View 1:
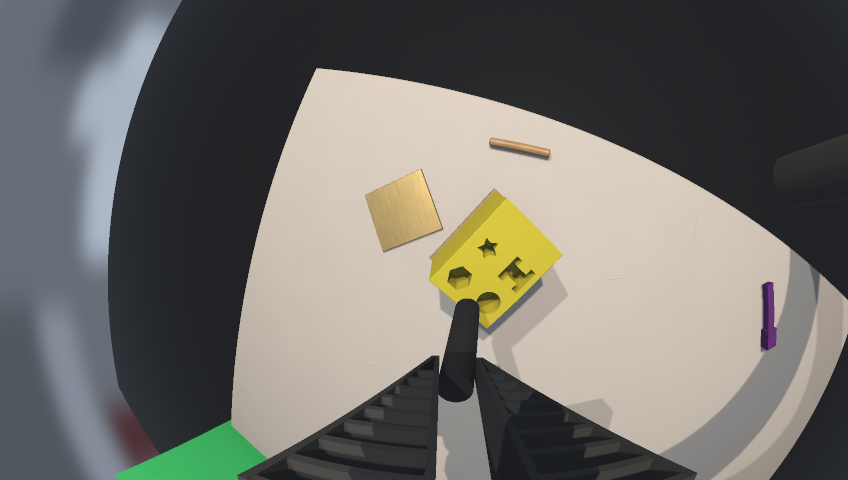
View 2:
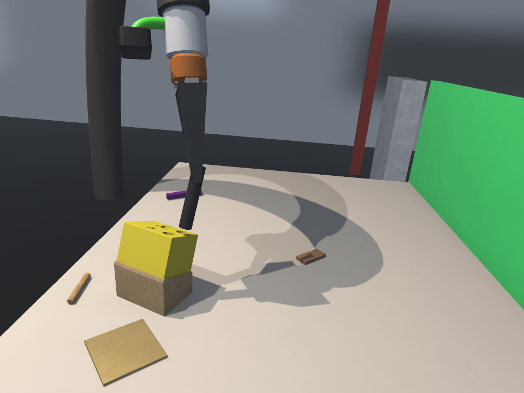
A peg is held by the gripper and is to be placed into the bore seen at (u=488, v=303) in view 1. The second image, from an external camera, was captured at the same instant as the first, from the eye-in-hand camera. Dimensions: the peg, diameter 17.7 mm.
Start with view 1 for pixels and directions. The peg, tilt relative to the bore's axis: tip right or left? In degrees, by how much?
7° right

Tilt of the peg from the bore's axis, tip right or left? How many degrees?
7° right
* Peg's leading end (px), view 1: [467, 309]
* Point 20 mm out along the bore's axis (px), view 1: [491, 315]
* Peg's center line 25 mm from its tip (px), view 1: [464, 326]
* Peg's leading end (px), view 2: [185, 227]
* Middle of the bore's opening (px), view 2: [182, 232]
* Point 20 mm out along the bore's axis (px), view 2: [185, 218]
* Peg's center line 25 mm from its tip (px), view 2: [189, 209]
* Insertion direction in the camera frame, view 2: [-0.21, 0.98, 0.06]
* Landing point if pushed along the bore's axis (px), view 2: [183, 234]
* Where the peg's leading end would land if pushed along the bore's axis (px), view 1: [466, 303]
